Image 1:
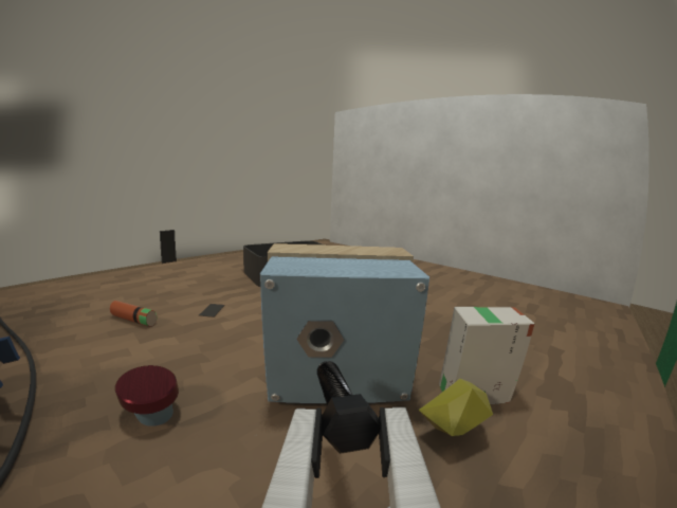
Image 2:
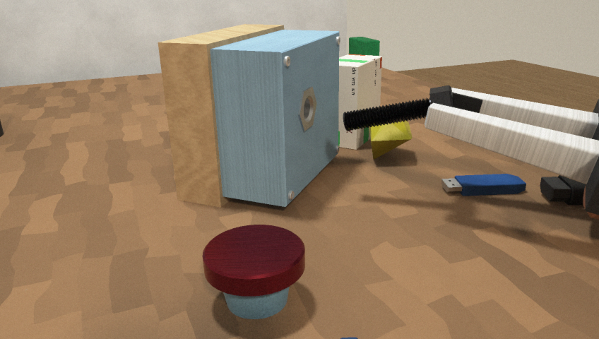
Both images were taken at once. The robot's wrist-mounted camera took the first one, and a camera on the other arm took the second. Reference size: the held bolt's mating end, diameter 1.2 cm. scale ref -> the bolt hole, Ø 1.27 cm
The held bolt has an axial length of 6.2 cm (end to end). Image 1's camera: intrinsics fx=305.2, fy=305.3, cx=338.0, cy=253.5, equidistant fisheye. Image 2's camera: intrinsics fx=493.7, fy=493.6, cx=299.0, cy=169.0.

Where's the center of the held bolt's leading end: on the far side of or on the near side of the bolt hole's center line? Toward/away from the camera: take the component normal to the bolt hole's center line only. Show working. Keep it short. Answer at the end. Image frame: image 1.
Image 1: tip at [327, 370], bolt hole at [320, 339]
Image 2: tip at [345, 121], bolt hole at [308, 108]
Let g be the gap along the axis, d the offset away from image 1's camera, and s the offset to the right in image 1
s ≈ 3.4 mm
In image 1 it looks 16.7 mm out along the axis: 0.47 g + 0.88 d - 0.02 s = 16.7
In image 2 it looks 22.7 mm out along the axis: 0.93 g + 0.12 d + 0.34 s = 22.7
Solving: g = 22.2 mm, d = 7.2 mm
So: far side

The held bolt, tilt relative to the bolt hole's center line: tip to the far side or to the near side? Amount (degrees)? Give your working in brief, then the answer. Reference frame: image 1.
Tip at [327, 370]
50 mm back along its center line: [347, 416]
If it were straight, that would be at [331, 439]
The difference has a component of 19.4 px to the near side
At about 1.76 px/mm, that's 19.4 / 1.76 = 11.0 mm
Its tail end leans asin(11.0 / 50) = 13° that way, so its tip points to the far side
So: far side, 13°
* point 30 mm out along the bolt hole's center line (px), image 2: [356, 113]
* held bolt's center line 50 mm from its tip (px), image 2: [431, 107]
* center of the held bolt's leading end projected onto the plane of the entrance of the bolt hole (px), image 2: [311, 118]
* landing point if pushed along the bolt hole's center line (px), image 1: [326, 350]
